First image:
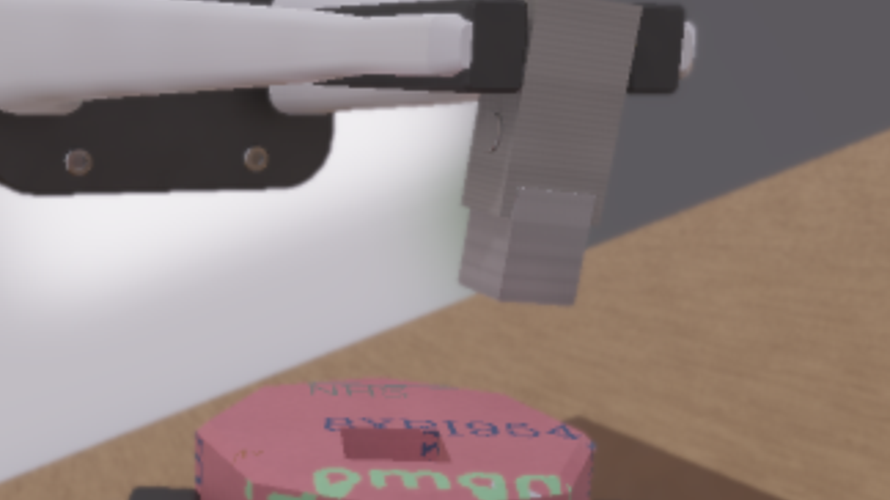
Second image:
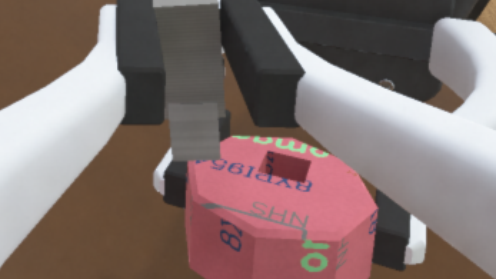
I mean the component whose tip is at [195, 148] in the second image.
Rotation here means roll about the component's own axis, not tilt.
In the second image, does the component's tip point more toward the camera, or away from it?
Away
